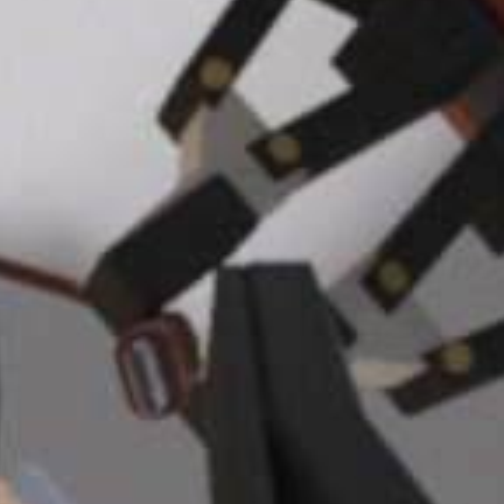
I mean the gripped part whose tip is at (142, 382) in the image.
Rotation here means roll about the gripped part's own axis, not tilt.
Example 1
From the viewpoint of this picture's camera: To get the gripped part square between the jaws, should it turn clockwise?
no
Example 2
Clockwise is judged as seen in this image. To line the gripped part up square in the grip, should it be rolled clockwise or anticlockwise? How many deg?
anticlockwise, 23.7 deg
